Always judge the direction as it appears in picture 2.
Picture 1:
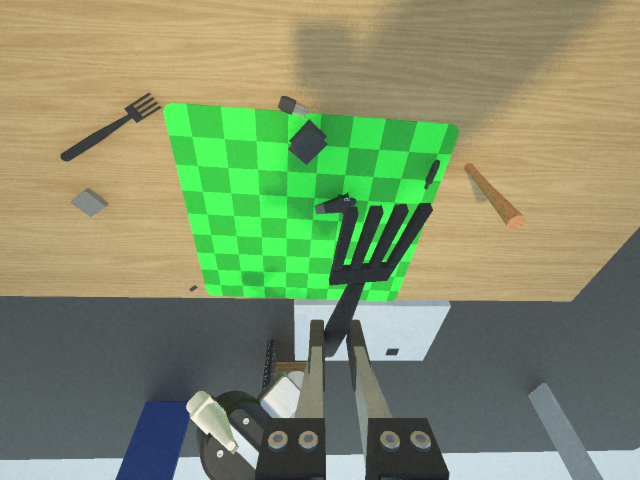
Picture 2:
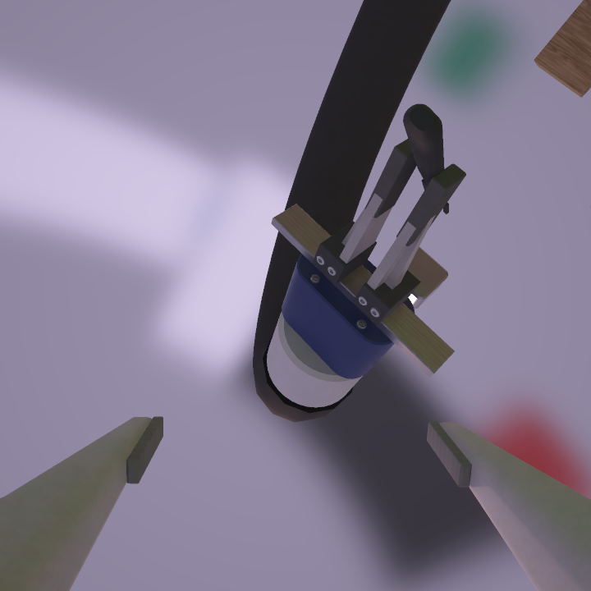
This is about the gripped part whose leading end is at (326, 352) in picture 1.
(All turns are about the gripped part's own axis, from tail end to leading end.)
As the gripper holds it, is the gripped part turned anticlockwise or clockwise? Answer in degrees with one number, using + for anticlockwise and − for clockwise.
-6.5
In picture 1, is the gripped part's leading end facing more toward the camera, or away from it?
Away
